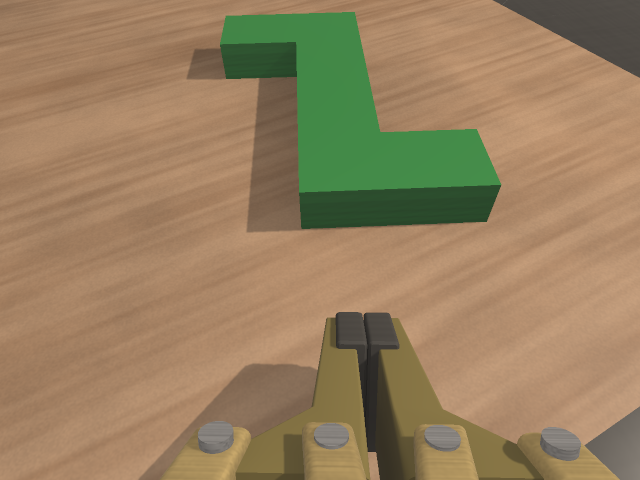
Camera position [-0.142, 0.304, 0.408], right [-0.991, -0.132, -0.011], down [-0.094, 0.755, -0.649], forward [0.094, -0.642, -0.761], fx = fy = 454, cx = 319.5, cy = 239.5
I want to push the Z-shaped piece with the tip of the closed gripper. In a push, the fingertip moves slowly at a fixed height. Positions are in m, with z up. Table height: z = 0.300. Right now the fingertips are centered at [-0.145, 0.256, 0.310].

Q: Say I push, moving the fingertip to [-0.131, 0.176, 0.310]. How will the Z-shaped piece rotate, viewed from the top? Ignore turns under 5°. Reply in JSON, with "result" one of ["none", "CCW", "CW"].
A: {"result": "none"}
